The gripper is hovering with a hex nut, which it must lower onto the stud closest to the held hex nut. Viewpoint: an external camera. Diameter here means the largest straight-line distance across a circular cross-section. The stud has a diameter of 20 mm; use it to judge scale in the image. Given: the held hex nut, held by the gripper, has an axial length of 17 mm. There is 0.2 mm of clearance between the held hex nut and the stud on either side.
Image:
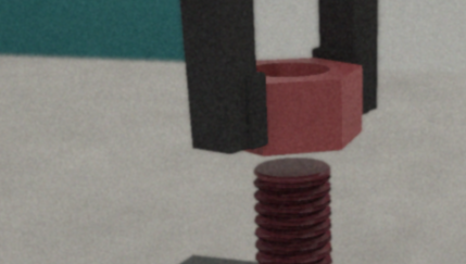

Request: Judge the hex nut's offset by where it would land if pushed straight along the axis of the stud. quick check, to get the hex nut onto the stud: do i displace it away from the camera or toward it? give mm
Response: away from the camera, 4 mm

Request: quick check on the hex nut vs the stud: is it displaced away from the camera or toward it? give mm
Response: toward the camera, 4 mm
